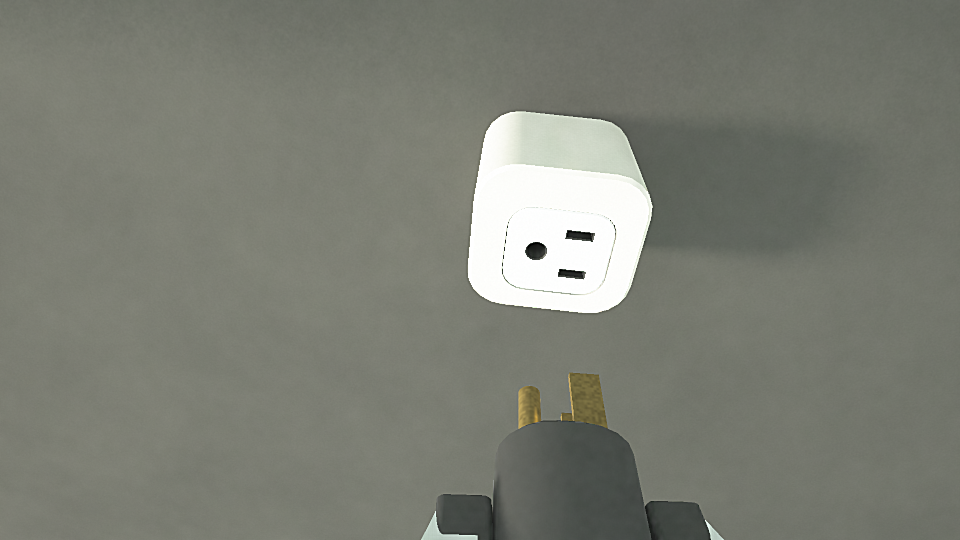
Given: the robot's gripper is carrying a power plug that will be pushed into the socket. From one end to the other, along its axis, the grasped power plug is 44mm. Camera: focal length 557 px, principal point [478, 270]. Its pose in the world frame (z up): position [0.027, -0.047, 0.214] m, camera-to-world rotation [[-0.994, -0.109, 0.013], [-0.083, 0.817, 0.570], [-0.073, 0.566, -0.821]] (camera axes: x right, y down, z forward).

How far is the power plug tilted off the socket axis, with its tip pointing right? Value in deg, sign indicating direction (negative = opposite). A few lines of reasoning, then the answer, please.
Tip at [555, 393]
30 mm back along its center line: [565, 520]
If it were straight, that would be at [562, 520]
The difference has a component of 3.1 px right
At about 5.71 px/mm, that's 3.1 / 5.71 = 0.5 mm
Its tail end leans asin(0.5 / 30) = 1° that way, so its tip points left
=> -1
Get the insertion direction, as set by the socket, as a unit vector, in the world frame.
[0.00, 0.00, -1.00]
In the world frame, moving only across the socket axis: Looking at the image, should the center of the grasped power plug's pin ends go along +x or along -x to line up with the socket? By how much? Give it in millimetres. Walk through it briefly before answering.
Move right ≈ 2.7 mm, along [-0.98, -0.21, 0.00]
Move to the far side ≈ -8.4 mm, along [-0.21, 0.98, 0.00]
x: 2.7 × -0.98 + -8.4 × -0.21 = -0.9 mm
=> 0.9 mm -x
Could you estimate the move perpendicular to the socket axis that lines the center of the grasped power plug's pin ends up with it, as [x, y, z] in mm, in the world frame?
[-0.8, -8.8, 0.0]
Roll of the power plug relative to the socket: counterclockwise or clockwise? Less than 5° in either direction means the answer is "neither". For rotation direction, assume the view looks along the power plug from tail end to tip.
neither
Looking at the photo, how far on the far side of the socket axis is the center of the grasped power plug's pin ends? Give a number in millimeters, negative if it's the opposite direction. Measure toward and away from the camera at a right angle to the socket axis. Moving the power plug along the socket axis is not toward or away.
8.4
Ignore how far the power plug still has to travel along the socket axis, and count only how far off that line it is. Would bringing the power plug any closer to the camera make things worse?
No
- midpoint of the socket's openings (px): [557, 253]
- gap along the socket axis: 43.9 mm
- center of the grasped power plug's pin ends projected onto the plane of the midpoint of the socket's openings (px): [549, 278]
